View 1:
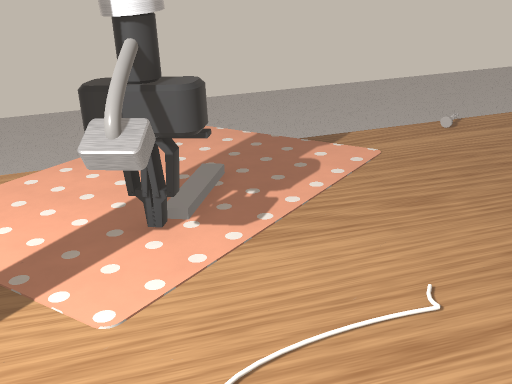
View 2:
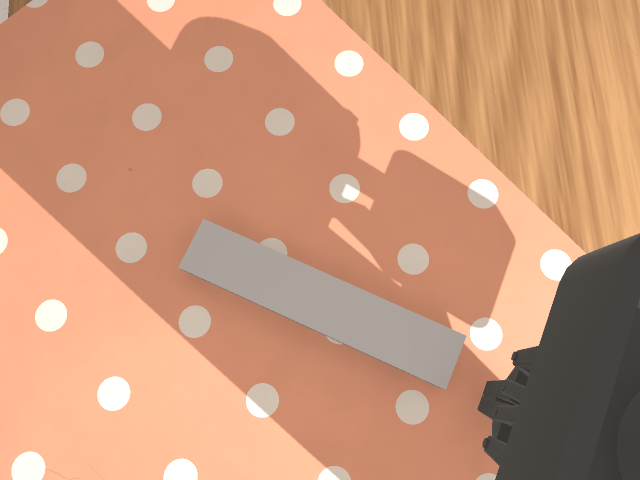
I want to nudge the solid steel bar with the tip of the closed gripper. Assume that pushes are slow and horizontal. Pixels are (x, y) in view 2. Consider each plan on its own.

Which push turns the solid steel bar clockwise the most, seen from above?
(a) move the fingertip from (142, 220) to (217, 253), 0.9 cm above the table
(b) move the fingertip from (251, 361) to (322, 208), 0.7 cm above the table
(b)
